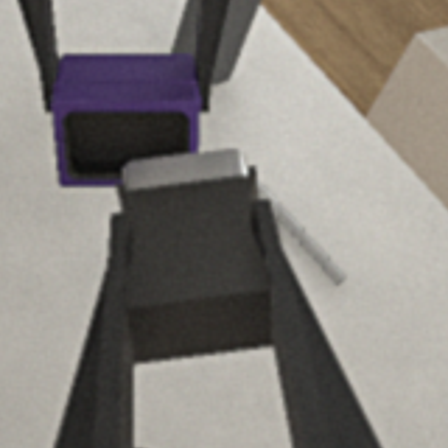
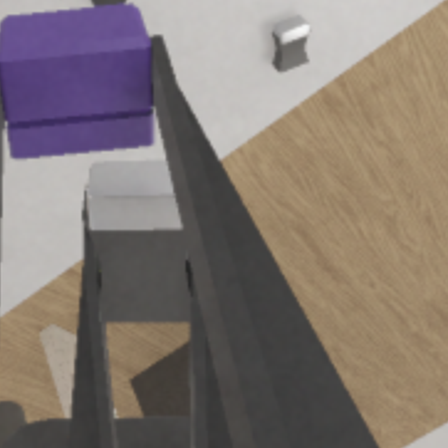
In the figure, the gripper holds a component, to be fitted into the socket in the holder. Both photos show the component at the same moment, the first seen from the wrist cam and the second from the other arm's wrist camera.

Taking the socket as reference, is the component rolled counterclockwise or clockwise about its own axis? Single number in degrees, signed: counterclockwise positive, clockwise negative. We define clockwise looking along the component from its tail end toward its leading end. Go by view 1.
8
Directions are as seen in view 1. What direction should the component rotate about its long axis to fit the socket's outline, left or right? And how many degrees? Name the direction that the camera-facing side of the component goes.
8° right
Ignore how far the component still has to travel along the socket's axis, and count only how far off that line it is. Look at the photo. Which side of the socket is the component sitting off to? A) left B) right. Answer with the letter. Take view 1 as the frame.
B
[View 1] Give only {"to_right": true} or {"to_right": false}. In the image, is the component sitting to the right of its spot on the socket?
{"to_right": true}
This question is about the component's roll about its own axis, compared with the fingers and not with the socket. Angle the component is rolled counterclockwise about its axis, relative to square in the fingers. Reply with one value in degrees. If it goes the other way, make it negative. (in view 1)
3
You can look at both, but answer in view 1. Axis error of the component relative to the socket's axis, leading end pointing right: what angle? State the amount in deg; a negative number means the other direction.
-1
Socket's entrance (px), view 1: x=127, y=146
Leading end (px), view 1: x=187, y=182
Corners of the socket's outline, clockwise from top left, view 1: x=66, y=115, x=185, y=114, x=184, y=176, x=71, y=177
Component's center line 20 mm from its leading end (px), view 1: x=194, y=248
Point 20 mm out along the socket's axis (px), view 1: x=126, y=201
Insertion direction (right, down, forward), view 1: [-0.05, -0.63, 0.78]
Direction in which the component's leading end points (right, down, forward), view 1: [-0.07, -0.65, 0.76]
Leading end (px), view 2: x=137, y=177
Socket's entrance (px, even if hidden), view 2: x=80, y=128
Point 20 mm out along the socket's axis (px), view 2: x=88, y=202
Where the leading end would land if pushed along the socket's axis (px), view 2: x=134, y=123
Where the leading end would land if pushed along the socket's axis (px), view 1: x=184, y=145
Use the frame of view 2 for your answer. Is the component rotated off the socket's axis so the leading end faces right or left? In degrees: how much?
1° left
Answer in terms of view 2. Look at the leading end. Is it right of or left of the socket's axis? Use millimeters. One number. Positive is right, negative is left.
11.6
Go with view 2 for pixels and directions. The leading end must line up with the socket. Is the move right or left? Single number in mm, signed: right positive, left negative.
-11.6
